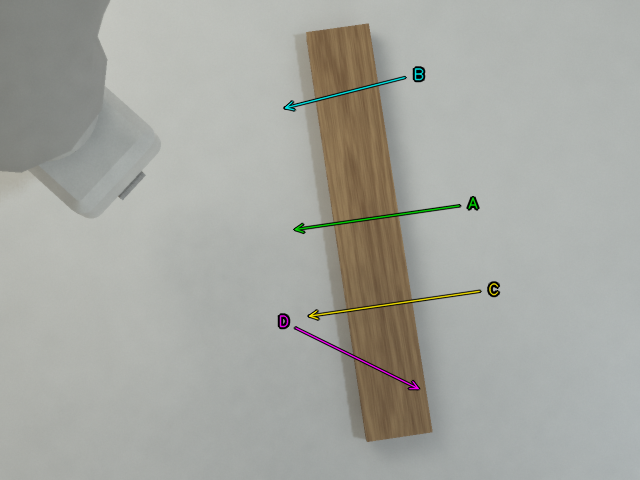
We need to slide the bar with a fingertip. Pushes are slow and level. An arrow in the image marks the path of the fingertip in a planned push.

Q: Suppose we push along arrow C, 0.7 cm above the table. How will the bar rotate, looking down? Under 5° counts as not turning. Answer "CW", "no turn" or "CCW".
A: CW
